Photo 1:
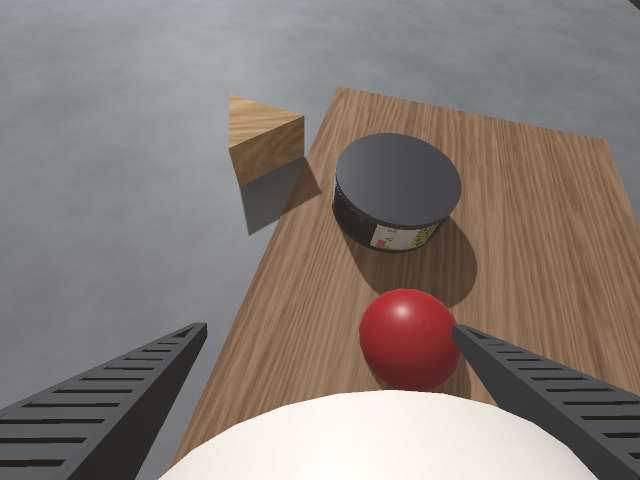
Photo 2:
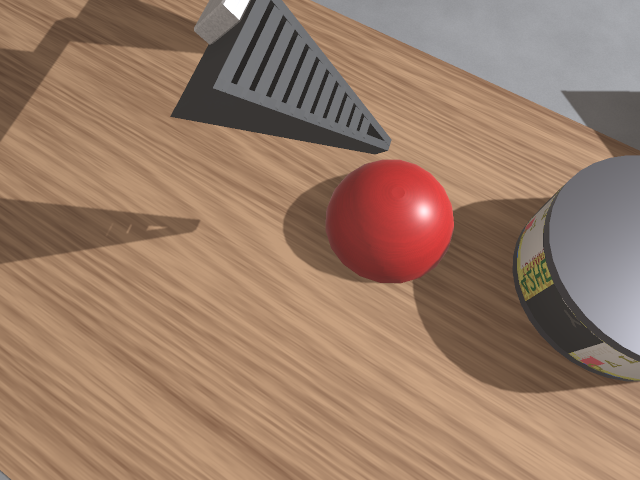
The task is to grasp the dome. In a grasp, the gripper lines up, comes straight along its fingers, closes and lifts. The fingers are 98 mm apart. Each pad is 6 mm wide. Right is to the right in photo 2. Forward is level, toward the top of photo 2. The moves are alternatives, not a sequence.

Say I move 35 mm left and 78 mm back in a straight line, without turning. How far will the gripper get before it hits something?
All the way

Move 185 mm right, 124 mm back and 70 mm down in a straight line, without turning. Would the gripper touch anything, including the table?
Yes

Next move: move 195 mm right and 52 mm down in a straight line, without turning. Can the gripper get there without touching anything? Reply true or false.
false

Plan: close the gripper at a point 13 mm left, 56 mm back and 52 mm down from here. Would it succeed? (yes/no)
yes

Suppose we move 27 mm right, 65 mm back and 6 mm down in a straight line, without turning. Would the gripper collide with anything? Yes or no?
No

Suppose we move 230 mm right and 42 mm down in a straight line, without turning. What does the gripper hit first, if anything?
The can
